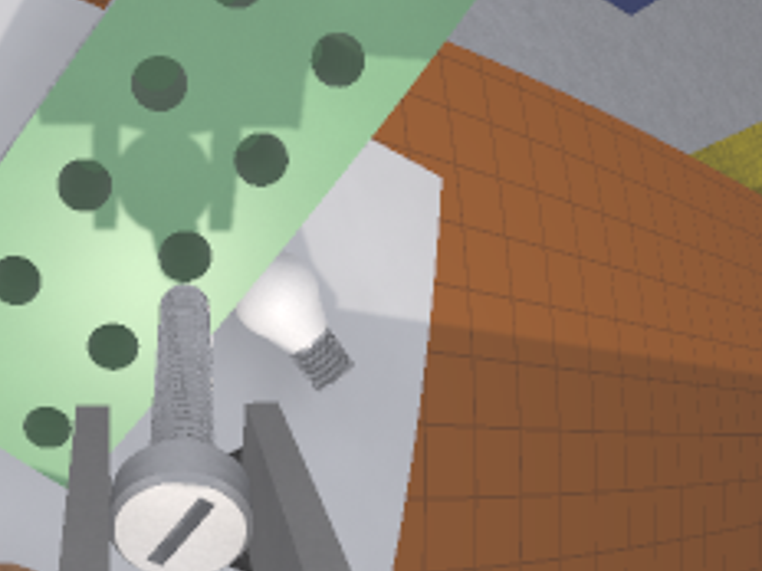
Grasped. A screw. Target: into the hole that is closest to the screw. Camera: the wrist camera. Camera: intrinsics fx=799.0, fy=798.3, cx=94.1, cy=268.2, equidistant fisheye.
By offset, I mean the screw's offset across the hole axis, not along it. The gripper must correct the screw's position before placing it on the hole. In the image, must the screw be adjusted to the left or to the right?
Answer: To the right
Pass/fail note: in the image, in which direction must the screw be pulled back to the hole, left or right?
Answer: Right
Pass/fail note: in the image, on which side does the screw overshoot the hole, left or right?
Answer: Left
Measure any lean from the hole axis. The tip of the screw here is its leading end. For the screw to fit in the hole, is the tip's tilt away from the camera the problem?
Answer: No
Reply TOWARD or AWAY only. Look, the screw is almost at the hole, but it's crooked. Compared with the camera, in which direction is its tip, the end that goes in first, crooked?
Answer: TOWARD
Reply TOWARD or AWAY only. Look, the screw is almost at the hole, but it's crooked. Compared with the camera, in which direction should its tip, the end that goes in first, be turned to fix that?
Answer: AWAY
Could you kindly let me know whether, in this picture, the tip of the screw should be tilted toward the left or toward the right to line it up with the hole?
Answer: The tip should be tilted toward the left.
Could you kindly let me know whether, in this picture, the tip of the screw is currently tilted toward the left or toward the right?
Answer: The tip is tilted toward the right.
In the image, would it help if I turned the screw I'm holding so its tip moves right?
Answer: No
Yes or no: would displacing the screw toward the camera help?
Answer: Yes
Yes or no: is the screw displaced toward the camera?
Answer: No
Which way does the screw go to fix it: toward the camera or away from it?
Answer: Toward the camera, 5.7 mm.
